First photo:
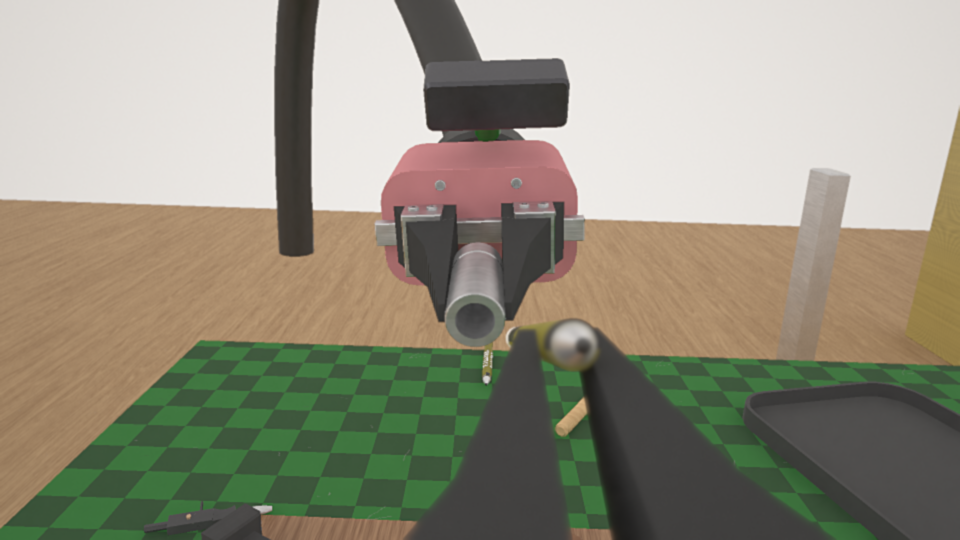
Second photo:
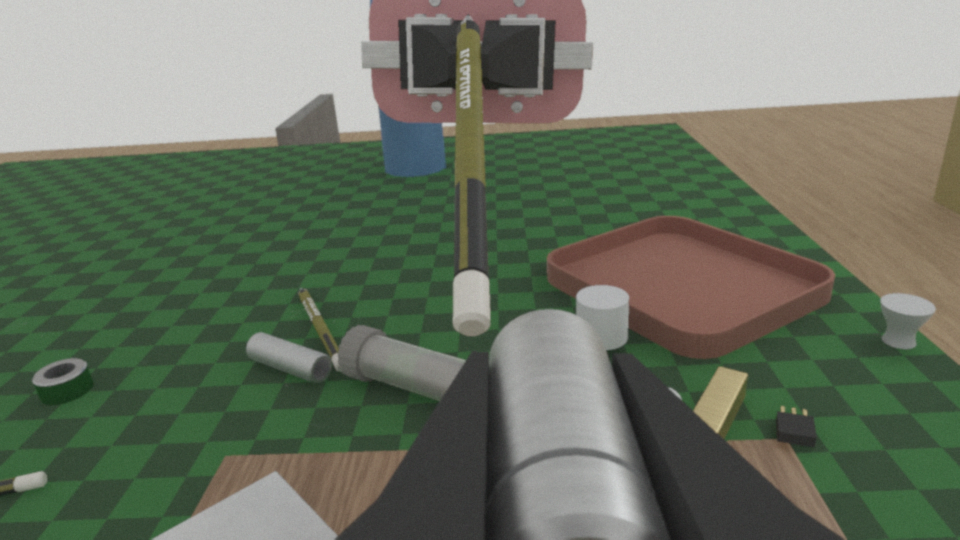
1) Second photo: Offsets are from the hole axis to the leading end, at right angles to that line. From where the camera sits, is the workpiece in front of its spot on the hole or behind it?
in front
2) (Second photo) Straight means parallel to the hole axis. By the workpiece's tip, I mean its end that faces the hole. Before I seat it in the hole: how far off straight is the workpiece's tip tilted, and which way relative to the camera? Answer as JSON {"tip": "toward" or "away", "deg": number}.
{"tip": "away", "deg": 28}
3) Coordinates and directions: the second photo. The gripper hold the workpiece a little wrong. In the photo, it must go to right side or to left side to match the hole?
Right side
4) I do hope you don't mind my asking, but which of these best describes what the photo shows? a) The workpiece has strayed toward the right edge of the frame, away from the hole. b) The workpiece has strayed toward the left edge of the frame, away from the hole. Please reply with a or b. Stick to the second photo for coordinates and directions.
b
